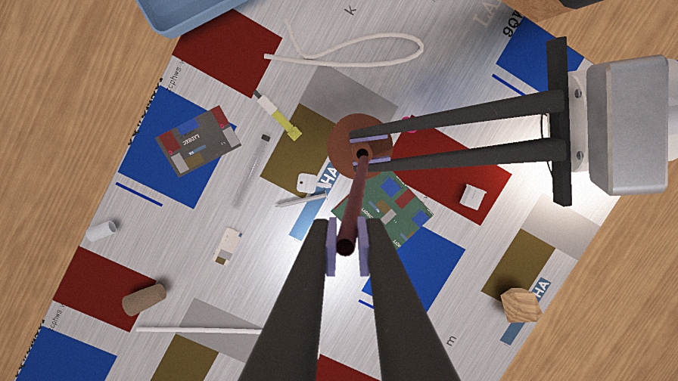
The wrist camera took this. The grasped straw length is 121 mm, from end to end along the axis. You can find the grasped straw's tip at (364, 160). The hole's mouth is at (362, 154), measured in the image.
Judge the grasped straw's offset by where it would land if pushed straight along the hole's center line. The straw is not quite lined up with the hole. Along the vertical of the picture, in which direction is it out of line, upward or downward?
Downward
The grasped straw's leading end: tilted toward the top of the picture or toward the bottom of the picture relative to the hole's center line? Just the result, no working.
up
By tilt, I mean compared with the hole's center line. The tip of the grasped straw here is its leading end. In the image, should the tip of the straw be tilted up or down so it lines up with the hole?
down
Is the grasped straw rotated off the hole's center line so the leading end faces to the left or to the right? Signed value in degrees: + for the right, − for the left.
5
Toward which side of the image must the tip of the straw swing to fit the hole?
Left
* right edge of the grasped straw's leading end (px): (369, 160)
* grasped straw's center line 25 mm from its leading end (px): (361, 170)
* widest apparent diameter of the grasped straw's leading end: 10 px
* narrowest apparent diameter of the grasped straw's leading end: 10 px
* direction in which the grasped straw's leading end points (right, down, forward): [0.09, -0.25, 0.96]
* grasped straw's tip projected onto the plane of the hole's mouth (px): (363, 158)
